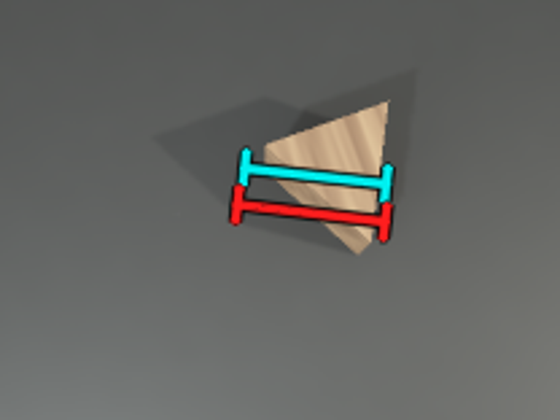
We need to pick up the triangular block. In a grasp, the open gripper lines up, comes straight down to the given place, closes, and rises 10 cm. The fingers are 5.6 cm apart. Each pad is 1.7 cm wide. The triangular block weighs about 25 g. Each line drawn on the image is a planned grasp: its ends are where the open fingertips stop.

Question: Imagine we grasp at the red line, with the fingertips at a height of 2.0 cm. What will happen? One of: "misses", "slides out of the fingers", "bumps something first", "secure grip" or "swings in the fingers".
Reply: slides out of the fingers
